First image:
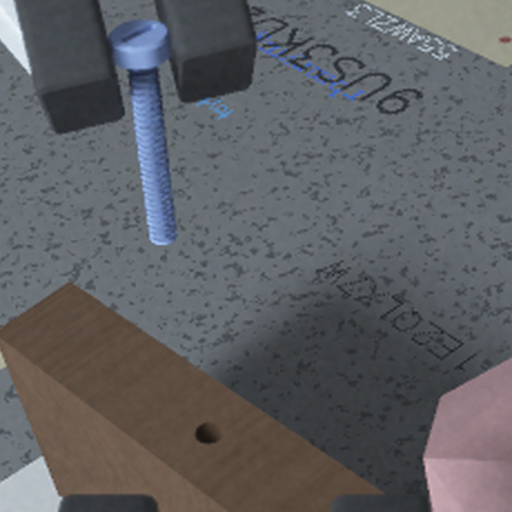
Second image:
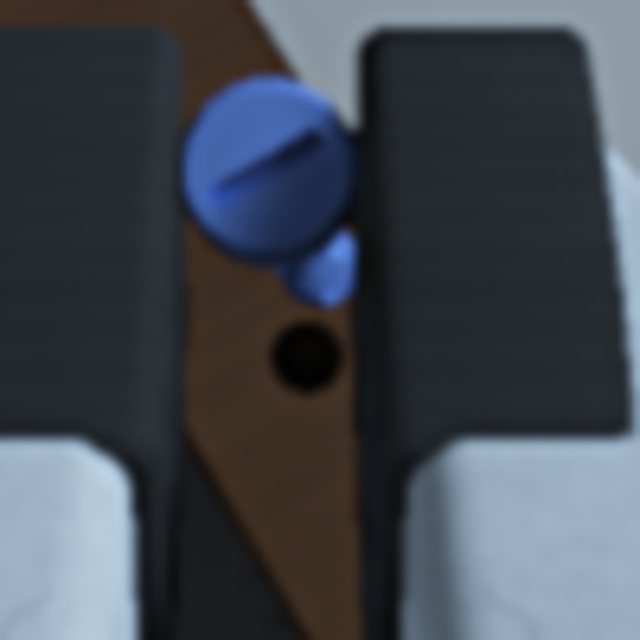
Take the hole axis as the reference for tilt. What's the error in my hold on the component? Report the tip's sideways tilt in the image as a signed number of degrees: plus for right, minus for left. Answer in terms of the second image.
5°
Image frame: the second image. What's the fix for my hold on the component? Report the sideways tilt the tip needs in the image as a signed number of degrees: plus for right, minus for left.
-5°
